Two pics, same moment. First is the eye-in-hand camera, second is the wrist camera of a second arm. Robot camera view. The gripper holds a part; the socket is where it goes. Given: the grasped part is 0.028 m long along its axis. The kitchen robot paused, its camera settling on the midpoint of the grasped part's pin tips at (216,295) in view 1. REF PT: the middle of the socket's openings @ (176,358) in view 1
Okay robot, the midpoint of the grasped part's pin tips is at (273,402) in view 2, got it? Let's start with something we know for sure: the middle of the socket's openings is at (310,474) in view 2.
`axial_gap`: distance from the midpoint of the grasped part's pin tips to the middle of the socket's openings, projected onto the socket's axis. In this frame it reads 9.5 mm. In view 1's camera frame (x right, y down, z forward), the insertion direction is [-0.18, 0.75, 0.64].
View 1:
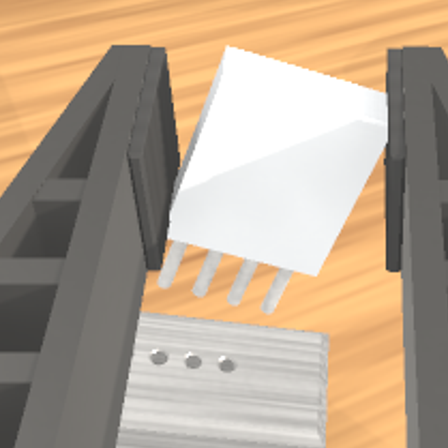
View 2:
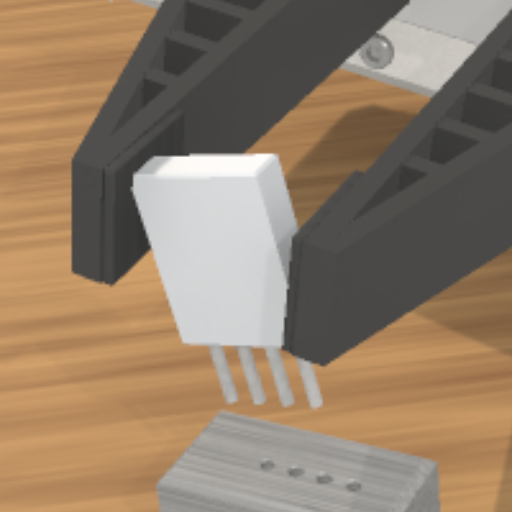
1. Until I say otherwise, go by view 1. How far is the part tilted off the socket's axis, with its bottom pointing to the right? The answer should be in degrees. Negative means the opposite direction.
-11

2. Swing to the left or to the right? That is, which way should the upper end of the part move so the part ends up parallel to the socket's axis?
left

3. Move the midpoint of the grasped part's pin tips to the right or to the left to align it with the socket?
left

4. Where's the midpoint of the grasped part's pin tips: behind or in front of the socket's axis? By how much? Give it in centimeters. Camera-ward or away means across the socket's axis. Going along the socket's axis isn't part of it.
behind, 0.1 cm

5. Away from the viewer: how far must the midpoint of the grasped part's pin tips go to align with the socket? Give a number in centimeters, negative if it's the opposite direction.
-0.1
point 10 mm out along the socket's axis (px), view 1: (184,294)
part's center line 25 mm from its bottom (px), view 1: (299,112)
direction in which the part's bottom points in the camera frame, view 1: [-0.36, 0.71, 0.60]
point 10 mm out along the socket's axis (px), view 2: (302,400)
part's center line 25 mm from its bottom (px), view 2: (210,192)
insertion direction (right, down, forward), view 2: [0.06, 0.81, 0.59]
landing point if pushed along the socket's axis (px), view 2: (281,472)
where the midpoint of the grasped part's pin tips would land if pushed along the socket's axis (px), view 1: (207,355)

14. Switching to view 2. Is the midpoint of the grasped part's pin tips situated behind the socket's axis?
yes

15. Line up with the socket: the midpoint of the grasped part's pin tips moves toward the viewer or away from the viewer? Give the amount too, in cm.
toward, 0.1 cm

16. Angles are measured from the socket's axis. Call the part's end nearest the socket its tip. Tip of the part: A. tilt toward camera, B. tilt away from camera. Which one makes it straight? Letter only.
B

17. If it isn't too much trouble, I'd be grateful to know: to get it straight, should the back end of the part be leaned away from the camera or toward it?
Toward
